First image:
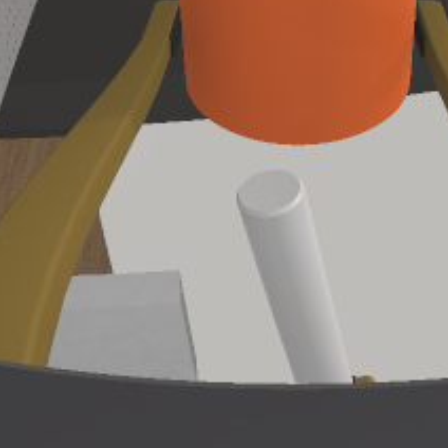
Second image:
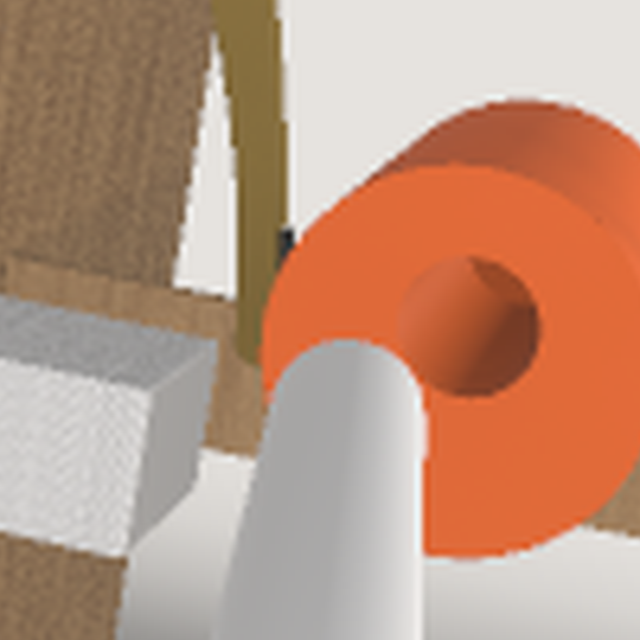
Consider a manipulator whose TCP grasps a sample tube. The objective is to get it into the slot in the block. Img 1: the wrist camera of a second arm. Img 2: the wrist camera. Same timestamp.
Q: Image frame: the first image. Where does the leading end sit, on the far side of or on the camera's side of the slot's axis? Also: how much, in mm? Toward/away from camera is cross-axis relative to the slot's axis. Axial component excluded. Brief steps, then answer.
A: The first image: leading end at (269, 190), slot at (303, 86)
The second image: leading end at (347, 412), slot at (468, 328)
Let g be the gap along the axis, d the offset away from the first image's camera, and s the offset to the right in the first image
s ≈ -7.3 mm
In the first image it looks 23.3 mm out along the axis: 0.81 g - 0.59 d - 0.02 s = 23.3
In the second image it looks 13.8 mm out along the axis: 0.26 g + 0.81 d - 0.52 s = 13.8
Solving: g = 30.5 mm, d = 2.6 mm
So: far side, 2.6 mm
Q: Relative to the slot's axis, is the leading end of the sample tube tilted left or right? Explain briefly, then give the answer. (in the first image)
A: Leading end at (269, 190)
50 mm back along its center line: (306, 323)
If it were straight, that would be at (273, 325)
The difference has a component of 33.4 px right
At about 3.92 px/mm, that's 33.4 / 3.92 = 8.5 mm
Its rear end leans asin(8.5 / 50) = 10° that way, so its leading end points left
So: left
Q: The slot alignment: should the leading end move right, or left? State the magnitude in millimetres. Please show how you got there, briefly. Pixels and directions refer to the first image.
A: Leading end at (269, 190), slot at (303, 86)
Gap along the axis ≈ 30.4 mm
Pushed straight in, it lands at (266, 79)
Its miss has a component of 36.9 px left
Scale that way ≈ 5.06 px/mm
Offset = 36.9 / 5.06 = 7.3 mm
So: right, 7.3 mm
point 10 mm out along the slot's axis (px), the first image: (303, 126)
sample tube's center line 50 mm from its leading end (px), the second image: (327, 570)
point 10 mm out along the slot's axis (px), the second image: (454, 347)
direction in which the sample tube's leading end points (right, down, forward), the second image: [0.04, -0.14, 0.99]
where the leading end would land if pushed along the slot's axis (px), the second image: (402, 345)
